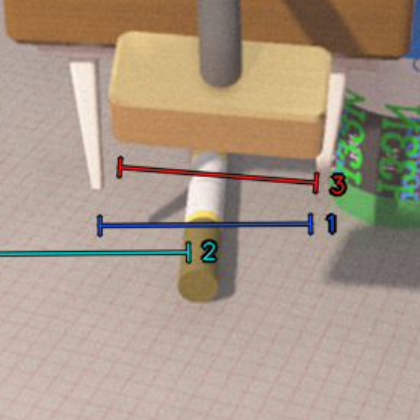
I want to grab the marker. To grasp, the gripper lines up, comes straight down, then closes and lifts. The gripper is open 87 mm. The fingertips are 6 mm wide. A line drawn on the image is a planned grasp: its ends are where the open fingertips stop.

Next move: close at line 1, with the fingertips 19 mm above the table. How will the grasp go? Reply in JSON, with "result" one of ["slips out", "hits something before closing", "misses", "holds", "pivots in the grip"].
{"result": "misses"}
